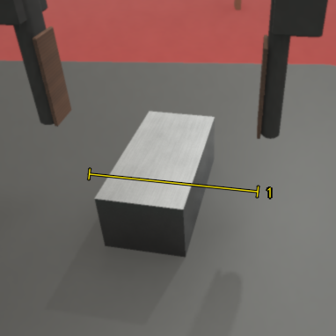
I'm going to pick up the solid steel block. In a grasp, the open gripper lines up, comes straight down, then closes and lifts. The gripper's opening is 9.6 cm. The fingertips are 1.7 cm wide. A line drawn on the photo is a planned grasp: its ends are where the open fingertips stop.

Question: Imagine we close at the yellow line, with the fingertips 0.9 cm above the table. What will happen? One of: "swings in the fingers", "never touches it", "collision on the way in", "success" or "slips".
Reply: success
